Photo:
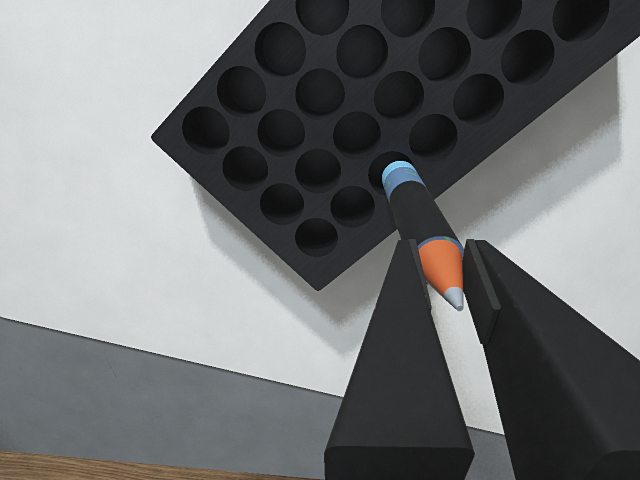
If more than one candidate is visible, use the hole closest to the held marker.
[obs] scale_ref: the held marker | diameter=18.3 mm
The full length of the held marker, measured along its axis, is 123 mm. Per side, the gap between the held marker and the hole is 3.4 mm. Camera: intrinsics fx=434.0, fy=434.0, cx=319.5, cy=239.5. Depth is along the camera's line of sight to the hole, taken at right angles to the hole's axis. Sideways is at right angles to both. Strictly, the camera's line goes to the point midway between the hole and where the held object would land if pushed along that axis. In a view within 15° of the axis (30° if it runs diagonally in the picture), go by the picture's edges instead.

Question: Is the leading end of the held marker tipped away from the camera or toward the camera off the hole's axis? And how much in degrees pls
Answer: 0°

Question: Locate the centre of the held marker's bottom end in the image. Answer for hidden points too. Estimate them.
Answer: [399, 177]

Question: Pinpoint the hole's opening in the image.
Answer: [391, 174]

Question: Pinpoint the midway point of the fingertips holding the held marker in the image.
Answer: [437, 256]

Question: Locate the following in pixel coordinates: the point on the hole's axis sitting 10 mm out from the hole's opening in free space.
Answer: [393, 179]

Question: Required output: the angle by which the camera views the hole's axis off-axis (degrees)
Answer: 18°

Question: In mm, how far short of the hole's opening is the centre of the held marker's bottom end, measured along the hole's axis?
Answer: 6 mm

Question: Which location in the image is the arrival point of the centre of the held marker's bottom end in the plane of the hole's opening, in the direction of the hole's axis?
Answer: [397, 173]

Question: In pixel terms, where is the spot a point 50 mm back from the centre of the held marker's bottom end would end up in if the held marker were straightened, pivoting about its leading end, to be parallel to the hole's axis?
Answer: [414, 212]
